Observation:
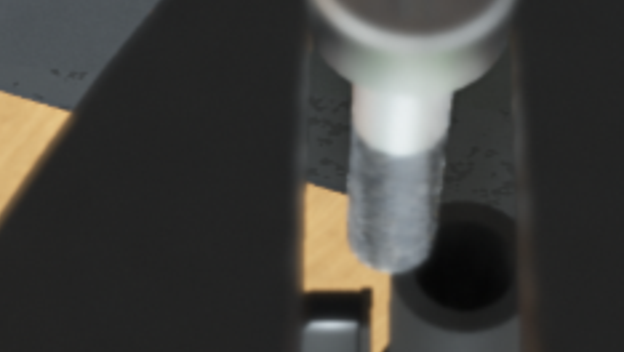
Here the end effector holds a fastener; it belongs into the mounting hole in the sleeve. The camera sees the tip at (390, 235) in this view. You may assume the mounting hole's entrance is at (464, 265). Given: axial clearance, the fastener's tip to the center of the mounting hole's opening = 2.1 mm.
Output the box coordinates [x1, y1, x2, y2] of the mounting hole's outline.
[413, 221, 515, 311]
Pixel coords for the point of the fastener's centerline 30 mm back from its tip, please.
(407, 34)
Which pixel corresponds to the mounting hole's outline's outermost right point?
(515, 268)
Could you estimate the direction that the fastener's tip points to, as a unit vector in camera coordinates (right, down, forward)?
[-0.07, 0.61, 0.79]
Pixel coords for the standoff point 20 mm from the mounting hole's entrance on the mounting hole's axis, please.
(475, 143)
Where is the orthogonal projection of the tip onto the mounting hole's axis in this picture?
(465, 254)
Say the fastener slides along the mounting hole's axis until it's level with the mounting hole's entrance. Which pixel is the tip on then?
(390, 247)
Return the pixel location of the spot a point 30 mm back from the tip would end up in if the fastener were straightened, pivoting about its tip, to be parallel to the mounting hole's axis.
(395, 35)
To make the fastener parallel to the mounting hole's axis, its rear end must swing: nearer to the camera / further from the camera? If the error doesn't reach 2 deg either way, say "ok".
ok
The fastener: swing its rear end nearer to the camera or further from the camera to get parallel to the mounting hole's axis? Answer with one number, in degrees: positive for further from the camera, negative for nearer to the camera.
-0.2
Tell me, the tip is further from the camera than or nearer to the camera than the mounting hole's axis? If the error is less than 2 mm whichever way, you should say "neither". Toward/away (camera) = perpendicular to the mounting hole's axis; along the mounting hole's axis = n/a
neither
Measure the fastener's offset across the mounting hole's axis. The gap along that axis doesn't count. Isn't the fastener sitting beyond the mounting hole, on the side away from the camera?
Yes
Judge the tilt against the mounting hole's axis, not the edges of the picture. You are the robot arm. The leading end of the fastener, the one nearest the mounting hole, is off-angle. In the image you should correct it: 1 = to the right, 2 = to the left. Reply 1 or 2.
1
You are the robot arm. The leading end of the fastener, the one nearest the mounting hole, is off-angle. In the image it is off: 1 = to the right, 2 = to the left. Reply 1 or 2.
2
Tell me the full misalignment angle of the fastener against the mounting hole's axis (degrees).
1.7 deg
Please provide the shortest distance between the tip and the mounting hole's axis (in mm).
7 mm
